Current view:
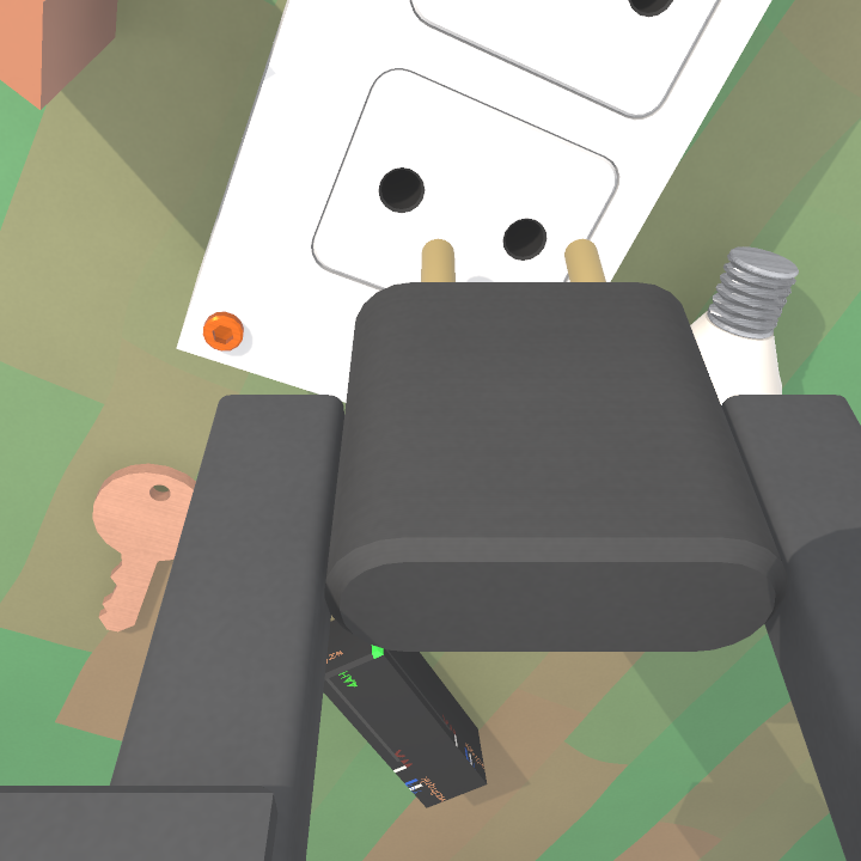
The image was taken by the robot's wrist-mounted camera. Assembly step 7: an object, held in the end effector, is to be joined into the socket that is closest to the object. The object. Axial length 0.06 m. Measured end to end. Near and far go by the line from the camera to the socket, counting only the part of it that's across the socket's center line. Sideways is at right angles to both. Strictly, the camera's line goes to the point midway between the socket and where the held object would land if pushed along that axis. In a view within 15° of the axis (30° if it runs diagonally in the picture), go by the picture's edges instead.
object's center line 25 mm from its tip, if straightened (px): (546, 338)
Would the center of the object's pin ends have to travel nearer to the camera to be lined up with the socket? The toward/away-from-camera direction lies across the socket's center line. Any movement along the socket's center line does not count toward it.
yes
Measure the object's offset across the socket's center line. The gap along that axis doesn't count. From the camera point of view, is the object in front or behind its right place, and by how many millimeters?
Behind, 4.0 mm
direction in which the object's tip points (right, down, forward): [0.00, -0.65, 0.76]
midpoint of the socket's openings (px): (464, 215)
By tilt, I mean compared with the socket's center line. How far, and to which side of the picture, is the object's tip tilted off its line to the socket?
7° to the right
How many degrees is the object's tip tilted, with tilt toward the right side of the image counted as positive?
7°
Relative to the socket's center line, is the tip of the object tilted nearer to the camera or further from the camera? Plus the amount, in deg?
4 degrees nearer
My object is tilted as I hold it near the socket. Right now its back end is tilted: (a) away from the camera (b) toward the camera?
a
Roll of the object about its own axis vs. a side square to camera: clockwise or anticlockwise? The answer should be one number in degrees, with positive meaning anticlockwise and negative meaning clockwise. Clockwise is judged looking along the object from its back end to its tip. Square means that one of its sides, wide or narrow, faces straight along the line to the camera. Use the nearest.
-10
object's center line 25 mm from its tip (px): (523, 362)
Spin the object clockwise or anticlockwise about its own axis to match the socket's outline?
clockwise
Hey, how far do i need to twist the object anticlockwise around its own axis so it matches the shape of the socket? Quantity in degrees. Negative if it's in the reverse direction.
-24
